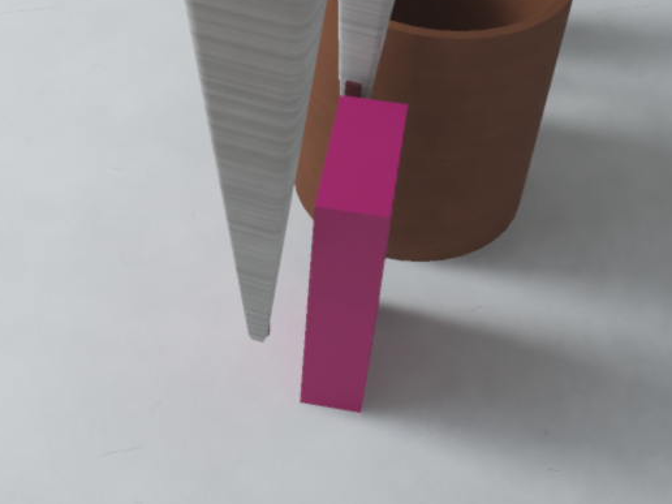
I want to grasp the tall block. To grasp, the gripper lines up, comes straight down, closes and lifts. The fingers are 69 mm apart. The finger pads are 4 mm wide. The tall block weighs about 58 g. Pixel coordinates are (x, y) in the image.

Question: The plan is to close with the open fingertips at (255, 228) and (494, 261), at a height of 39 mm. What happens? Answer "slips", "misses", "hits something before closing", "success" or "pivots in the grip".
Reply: success
